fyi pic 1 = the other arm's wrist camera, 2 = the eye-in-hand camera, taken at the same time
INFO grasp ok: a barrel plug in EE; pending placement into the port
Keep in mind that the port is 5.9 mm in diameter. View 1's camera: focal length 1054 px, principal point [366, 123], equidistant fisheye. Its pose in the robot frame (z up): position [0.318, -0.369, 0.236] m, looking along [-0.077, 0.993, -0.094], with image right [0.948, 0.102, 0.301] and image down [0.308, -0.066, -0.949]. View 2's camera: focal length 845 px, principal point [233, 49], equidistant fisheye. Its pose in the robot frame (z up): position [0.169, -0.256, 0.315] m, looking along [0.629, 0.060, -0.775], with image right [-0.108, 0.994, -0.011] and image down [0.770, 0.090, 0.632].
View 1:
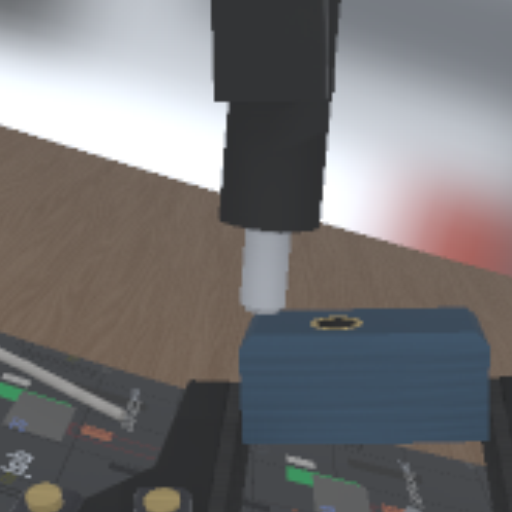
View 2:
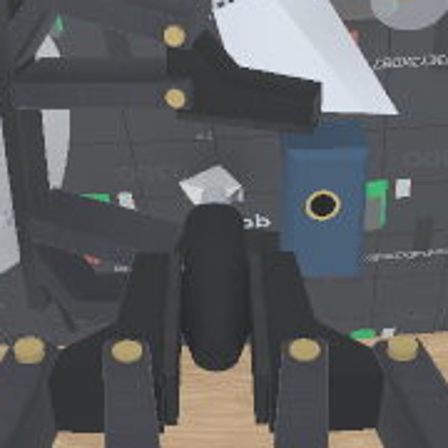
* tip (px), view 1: [261, 310]
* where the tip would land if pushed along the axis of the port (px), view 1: [264, 372]
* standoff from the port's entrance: 8 mm
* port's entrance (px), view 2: [322, 205]
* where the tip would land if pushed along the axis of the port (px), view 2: [214, 174]
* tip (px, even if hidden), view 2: [214, 193]

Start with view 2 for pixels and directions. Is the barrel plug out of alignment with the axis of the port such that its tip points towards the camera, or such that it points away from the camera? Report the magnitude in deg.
towards, 6.2°

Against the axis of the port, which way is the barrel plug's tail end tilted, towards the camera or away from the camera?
away
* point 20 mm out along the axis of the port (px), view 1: [333, 188]

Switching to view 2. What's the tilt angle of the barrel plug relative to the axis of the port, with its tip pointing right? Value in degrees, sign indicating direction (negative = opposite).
0.7
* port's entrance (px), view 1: [336, 323]
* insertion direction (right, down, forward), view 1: [0.01, 1.00, 0.07]
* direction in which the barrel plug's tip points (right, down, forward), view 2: [-0.03, -0.45, 0.89]

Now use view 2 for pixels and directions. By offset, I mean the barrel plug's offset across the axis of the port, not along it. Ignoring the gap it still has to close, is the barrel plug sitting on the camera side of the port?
Yes

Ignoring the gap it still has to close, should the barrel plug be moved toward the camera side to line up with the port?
No
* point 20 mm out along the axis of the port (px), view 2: [334, 255]
